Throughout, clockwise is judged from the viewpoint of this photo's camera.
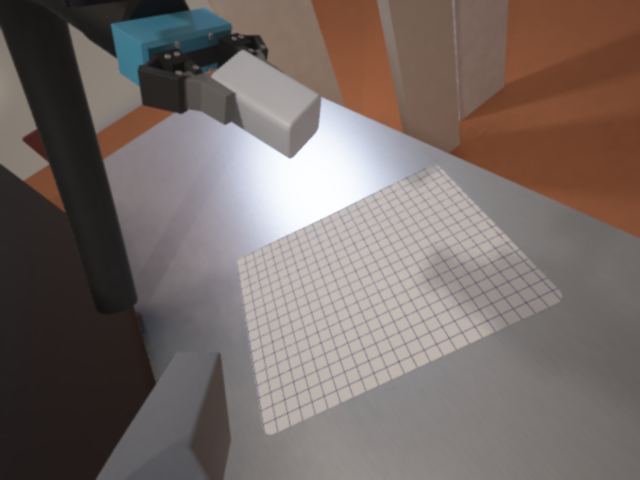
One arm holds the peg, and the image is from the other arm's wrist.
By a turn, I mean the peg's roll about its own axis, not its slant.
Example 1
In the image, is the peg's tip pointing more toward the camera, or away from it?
Toward
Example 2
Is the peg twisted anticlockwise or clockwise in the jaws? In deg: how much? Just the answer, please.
Anticlockwise, 19°
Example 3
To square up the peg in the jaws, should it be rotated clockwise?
Yes
